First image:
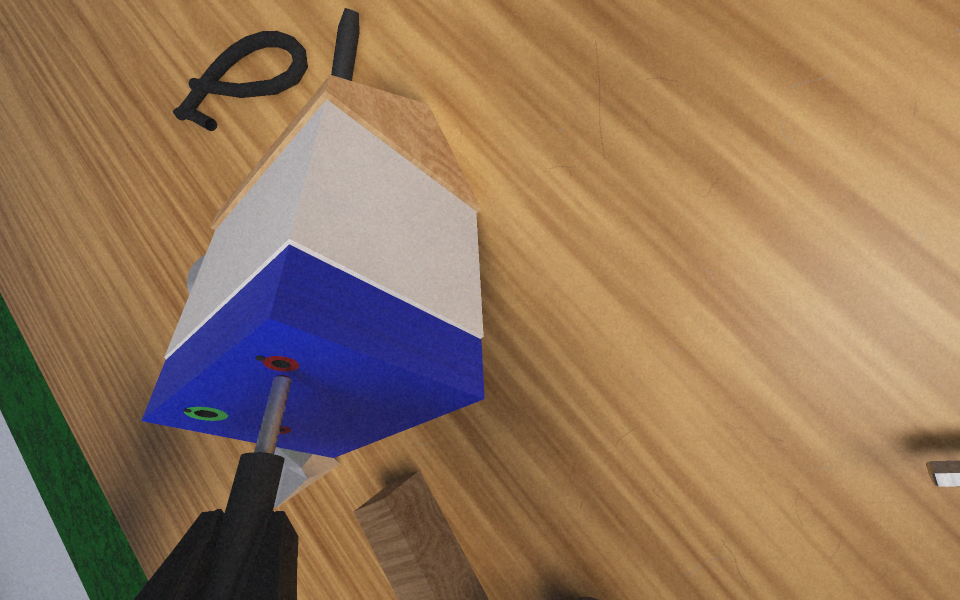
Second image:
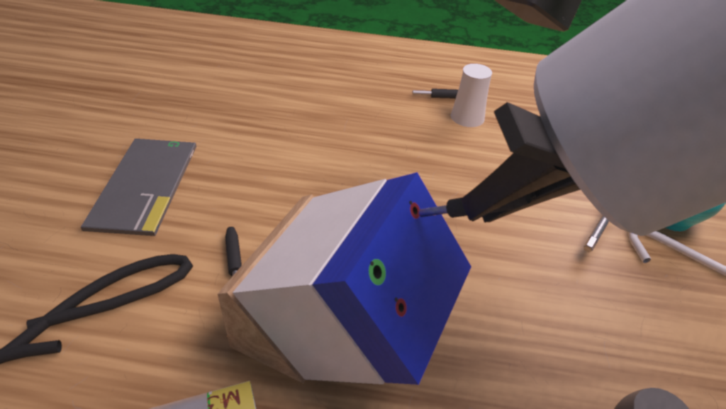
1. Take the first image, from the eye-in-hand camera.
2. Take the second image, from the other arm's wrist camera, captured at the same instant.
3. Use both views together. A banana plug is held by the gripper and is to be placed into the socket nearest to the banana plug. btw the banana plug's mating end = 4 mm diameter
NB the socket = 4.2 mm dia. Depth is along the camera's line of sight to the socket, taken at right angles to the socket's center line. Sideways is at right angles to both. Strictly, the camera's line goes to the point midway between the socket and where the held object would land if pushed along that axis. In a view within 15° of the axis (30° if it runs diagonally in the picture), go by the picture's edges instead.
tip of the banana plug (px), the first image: (283, 377)
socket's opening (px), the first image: (281, 363)
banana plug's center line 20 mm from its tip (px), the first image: (260, 467)
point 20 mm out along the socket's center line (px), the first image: (260, 451)
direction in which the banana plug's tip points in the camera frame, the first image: [0.00, -0.84, 0.54]
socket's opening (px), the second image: (415, 210)
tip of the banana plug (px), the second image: (420, 213)
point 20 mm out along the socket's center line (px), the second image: (450, 203)
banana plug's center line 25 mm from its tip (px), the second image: (464, 206)
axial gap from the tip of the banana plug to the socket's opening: 2.6 mm
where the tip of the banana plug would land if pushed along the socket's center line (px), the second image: (416, 214)
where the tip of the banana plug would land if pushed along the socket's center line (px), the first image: (285, 367)

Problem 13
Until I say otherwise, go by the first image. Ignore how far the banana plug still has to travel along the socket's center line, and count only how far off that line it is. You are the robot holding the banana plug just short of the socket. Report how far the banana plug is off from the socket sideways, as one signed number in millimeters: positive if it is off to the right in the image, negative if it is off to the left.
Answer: +1.1 mm

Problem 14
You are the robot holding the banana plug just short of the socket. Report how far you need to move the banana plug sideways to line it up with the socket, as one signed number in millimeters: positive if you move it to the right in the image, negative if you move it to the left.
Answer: -1.1 mm

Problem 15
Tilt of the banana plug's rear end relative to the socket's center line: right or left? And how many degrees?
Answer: 1° left

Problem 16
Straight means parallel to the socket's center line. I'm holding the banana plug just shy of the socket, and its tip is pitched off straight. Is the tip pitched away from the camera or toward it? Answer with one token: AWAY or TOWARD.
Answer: TOWARD

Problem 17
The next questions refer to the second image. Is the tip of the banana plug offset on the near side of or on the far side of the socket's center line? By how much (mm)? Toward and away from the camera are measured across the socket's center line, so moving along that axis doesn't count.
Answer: 0.1 mm to the far side

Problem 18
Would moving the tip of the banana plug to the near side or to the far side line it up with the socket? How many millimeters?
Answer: 0.1 mm to the near side
